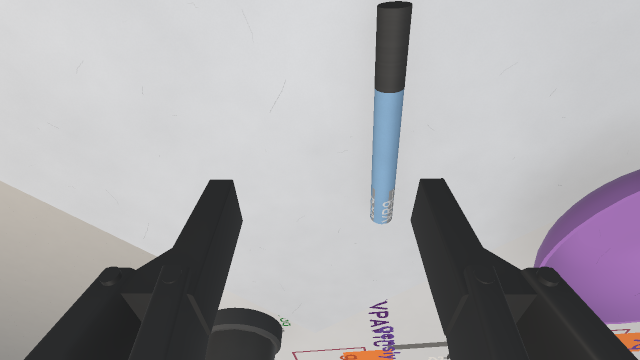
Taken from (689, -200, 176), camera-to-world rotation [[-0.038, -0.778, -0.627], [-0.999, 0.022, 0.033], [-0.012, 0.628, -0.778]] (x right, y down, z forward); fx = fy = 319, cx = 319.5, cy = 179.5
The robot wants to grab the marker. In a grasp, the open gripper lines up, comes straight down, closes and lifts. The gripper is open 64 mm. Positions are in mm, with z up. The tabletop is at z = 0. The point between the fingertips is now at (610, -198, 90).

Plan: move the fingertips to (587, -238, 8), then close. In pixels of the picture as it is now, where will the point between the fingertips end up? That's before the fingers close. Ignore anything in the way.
(392, 134)

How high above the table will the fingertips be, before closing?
8 mm

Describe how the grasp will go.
It's held firmly, and lifts cleanly.
